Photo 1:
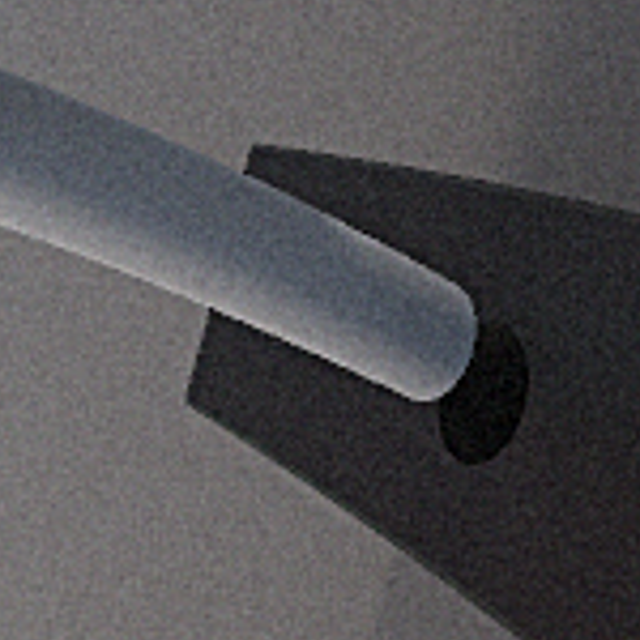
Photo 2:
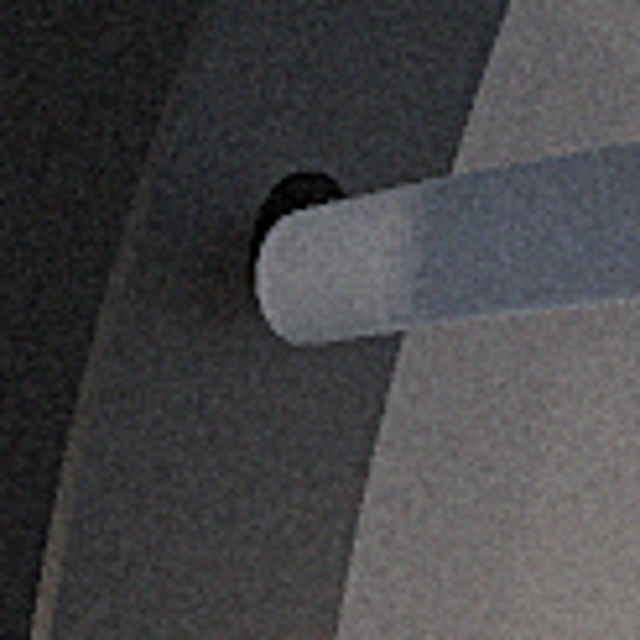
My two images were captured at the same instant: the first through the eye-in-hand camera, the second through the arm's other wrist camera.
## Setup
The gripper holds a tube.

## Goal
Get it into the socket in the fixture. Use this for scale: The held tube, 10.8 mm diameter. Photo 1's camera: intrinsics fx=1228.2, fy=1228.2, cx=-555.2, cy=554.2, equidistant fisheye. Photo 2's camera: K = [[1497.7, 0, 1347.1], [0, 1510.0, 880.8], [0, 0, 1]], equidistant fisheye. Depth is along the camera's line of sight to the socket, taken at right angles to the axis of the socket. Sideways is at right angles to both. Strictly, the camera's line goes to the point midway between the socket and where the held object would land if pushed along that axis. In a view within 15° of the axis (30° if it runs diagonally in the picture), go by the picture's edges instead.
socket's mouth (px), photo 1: [481, 393]
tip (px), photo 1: [432, 340]
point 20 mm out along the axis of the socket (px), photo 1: [311, 329]
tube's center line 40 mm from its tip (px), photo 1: [69, 173]
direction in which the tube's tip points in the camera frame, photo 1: [0.97, 0.24, 0.04]
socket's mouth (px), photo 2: [304, 245]
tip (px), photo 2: [307, 277]
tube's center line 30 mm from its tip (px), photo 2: [580, 229]
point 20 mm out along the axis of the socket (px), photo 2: [474, 240]
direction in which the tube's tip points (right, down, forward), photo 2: [-0.98, -0.10, 0.17]
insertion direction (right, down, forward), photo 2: [-0.98, -0.19, 0.09]
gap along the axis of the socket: 4.6 mm
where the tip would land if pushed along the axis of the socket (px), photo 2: [271, 278]
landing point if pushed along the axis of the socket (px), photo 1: [467, 354]
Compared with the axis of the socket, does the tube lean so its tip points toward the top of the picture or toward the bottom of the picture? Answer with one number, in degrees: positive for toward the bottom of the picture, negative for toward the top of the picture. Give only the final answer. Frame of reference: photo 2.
6
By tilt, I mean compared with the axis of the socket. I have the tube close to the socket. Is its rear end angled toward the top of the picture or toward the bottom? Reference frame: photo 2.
Top
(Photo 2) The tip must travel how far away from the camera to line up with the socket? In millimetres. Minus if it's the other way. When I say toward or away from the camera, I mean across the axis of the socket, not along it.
3.6
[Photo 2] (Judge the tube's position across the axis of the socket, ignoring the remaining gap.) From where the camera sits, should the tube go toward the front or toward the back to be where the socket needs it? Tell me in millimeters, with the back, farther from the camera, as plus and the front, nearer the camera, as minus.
+3.6 mm
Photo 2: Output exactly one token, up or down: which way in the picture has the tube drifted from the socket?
down
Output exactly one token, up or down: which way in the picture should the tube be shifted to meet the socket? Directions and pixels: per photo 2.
up
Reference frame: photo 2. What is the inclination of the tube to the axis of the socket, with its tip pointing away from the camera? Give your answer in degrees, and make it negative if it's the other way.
3
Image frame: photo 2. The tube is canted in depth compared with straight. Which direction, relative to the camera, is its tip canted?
Away from the camera
